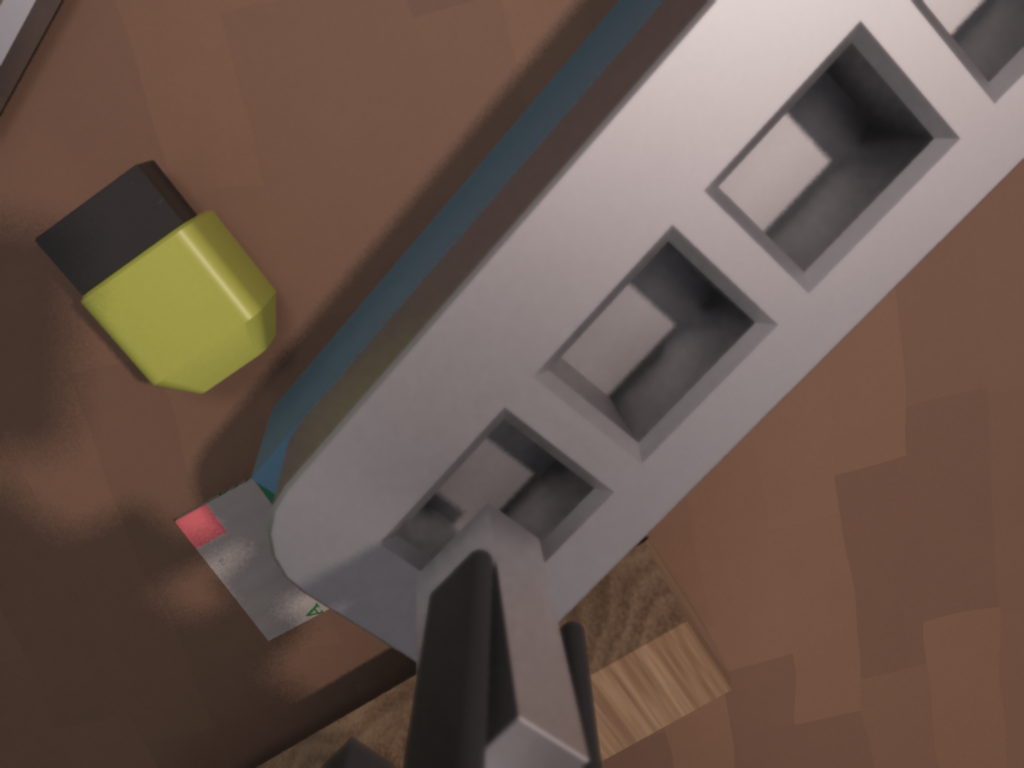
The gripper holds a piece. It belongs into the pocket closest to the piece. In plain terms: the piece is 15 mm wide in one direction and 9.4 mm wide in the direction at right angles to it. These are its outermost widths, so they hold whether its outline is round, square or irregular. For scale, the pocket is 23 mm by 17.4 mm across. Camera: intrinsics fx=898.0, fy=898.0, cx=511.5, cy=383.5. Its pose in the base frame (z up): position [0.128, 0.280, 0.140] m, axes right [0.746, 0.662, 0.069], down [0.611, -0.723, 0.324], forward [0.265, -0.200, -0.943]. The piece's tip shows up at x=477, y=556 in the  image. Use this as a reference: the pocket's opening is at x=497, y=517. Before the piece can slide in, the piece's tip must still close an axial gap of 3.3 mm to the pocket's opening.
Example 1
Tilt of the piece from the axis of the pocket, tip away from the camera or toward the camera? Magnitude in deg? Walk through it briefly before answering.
If it were straight, the piece would be seen about 33° from end-on
It's seen about 34° from end-on
Its back end leans 34 - 33 = 1° away from the camera, so its tip points toward the camera
=> toward, 1°

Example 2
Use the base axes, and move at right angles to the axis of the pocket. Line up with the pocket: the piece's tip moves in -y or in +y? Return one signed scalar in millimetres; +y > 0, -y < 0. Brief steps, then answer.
Move right ≈ 3.7 mm, along [0.63, 0.77, -0.05]
Move away from the camera ≈ -3.5 mm, along [0.77, -0.63, -0.06]
y: 3.7 × 0.77 + -3.5 × -0.63 = 5.1 mm
=> 5.1

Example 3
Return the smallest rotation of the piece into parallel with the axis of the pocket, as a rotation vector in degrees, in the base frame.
[-2, 0, 0]

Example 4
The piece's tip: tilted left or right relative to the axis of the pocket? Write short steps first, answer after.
Tip at x=477, y=556
30 mm back along its center line: x=495, y=715
If it were straight, that would be at x=502, y=709
The difference has a component of 8.8 px left
At about 9.32 px/mm, that's 8.8 / 9.32 = 0.9 mm
Its back end leans asin(0.9 / 30) = 2° that way, so its tip points right
=> right

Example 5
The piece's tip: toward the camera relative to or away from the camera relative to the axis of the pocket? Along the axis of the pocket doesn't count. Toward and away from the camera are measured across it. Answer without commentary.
away

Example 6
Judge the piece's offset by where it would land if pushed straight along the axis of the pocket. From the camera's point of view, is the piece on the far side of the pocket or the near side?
The far side

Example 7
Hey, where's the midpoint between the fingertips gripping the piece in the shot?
x=507, y=612

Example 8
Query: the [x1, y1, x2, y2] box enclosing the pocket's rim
[396, 424, 596, 604]

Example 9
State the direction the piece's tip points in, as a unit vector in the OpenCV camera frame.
[-0.10, -0.39, 0.91]

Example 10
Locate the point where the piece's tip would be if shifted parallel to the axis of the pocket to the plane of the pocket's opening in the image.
x=475, y=544
